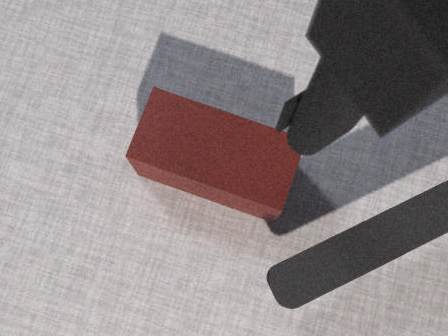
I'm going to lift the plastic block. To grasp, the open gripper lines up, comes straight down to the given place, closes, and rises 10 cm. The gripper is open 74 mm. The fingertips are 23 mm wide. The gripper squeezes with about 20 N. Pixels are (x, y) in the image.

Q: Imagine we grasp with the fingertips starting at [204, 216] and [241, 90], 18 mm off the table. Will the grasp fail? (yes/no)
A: no
